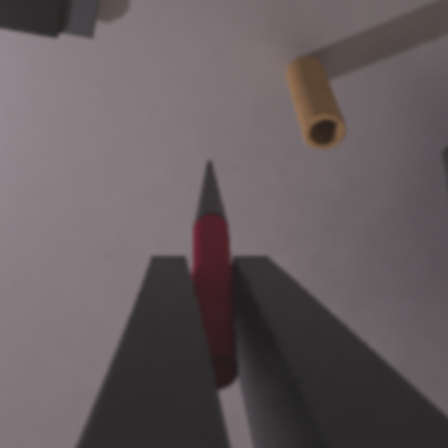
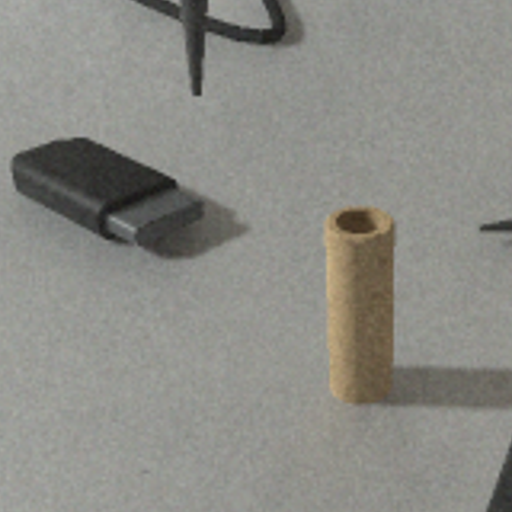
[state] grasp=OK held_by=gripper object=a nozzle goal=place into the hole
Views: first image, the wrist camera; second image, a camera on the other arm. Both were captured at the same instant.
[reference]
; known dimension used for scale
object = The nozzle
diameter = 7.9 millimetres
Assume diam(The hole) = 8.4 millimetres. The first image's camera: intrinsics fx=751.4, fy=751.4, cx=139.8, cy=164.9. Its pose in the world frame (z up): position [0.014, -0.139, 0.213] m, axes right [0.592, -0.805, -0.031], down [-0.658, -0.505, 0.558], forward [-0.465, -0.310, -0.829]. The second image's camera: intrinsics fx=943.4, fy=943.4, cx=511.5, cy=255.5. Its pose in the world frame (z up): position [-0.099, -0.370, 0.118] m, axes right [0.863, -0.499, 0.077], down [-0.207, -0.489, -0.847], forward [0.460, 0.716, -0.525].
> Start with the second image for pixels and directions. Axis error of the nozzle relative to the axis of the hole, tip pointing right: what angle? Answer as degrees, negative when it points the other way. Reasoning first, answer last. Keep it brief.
Tip at (196, 95)
10 mm back along its center line: (194, 36)
If it were straight, that would be at (190, 39)
The difference has a component of 3.6 px right
At about 6.27 px/mm, that's 3.6 / 6.27 = 0.6 mm
Its rear end leans asin(0.6 / 10) = 3° that way, so its tip points left
Answer: -3
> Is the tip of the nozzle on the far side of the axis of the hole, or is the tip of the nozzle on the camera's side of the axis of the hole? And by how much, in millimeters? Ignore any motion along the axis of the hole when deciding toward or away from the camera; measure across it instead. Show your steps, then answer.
The second image: tip at (196, 95), hole at (360, 221)
The first image: tip at (209, 163), hole at (324, 132)
Let g be the gap along the axis, d the offset away from the second image's camera, and s the offset to the right in the second image
s ≈ -26.0 mm
In the second image it looks 21.7 mm out along the axis: 0.87 g + 0.5 d + 0.05 s = 21.7
In the first image it looks -1.6 mm out along the axis: 0.55 g - 0.81 d - 0.2 s = -1.6
Solving: g = 15.5 mm, d = 19.0 mm
Answer: Far side, 19.0 mm
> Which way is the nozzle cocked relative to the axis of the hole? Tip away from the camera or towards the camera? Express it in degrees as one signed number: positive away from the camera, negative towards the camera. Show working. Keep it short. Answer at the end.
Tip at (196, 95)
10 mm back along its center line: (194, 36)
If it were straight, that would be at (190, 39)
The difference has a component of 3.0 px away from the camera
At about 2.04 px/mm, that's 3.0 / 2.04 = 1.5 mm
Its rear end leans asin(1.5 / 10) = 9° that way, so its tip points towards the camera
Answer: -9
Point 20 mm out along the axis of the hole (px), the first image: (338, 173)
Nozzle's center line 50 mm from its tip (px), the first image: (211, 268)
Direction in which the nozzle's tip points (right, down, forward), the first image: [0.07, -0.42, 0.90]
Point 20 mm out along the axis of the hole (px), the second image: (359, 112)
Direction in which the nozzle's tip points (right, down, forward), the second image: [-0.10, 0.92, 0.38]
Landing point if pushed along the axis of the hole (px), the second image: (204, 175)
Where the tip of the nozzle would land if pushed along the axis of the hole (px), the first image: (206, 131)
